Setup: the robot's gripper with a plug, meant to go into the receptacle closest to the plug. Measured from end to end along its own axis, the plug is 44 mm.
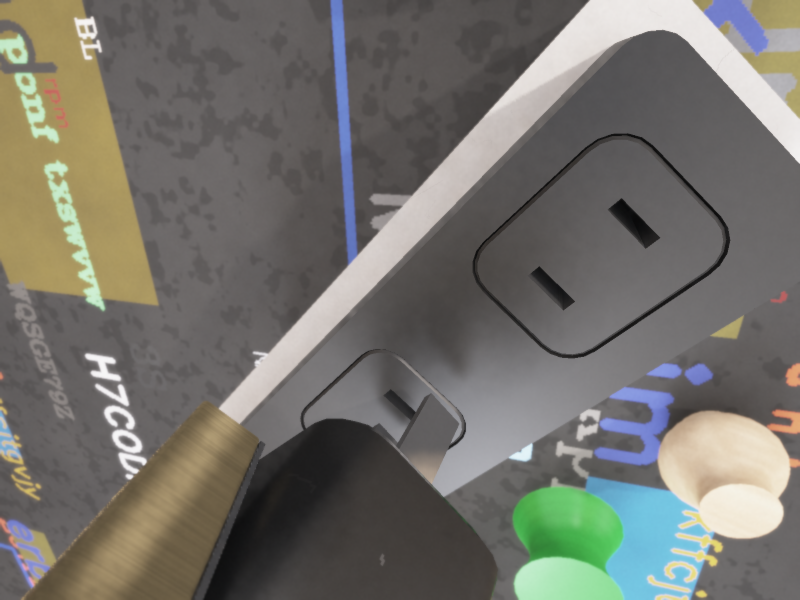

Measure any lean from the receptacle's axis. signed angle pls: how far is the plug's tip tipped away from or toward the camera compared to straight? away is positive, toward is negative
-6°
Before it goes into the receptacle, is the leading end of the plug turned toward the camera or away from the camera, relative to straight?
toward
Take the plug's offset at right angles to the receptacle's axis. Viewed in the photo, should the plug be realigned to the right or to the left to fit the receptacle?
Left
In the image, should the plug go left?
Yes
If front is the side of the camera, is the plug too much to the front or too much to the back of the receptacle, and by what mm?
Too much to the front, 6.7 mm.
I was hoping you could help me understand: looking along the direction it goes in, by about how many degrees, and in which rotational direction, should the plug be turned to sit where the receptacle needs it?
4° counterclockwise
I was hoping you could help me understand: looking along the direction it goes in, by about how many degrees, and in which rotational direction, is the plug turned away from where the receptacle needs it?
4° clockwise
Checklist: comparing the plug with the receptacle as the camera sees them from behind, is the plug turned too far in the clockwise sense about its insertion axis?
Yes
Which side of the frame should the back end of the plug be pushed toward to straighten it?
Right
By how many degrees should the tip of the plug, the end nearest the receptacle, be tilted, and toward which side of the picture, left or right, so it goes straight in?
6° to the left
